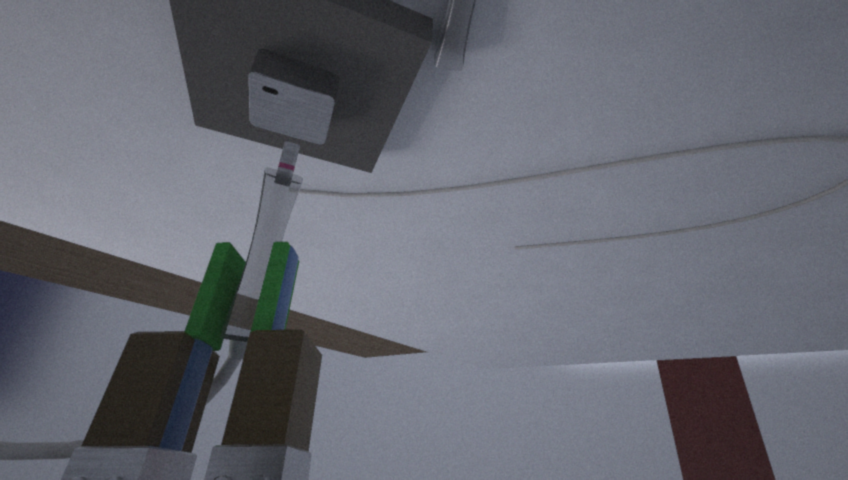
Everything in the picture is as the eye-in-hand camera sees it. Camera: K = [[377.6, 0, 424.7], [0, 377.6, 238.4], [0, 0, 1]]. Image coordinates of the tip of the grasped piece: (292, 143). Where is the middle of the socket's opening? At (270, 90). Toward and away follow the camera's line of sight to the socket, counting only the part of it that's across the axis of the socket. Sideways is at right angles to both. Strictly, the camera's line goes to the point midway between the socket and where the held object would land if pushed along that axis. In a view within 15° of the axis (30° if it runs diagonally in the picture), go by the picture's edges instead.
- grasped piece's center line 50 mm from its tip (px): (256, 283)
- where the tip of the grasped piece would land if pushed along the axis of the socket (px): (308, 84)
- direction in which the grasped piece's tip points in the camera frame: [0.18, -0.97, 0.18]
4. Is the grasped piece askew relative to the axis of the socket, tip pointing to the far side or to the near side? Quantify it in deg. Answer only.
near side, 17.9 degrees
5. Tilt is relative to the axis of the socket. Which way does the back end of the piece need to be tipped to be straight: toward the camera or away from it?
The back end needs to be tipped toward the camera.
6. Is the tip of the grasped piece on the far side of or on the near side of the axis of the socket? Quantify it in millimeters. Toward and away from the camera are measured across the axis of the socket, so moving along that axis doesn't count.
near side, 11.1 mm
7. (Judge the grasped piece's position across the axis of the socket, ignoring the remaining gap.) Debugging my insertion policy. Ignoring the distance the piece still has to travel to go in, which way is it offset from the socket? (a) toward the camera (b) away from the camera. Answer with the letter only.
a
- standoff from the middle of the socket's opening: 29.9 mm
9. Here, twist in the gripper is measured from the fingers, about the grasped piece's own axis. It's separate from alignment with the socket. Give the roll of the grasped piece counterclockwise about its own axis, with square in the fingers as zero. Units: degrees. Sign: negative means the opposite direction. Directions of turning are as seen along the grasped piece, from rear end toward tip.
-20.5
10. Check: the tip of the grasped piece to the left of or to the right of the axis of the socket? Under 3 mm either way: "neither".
right
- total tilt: 18.0 degrees
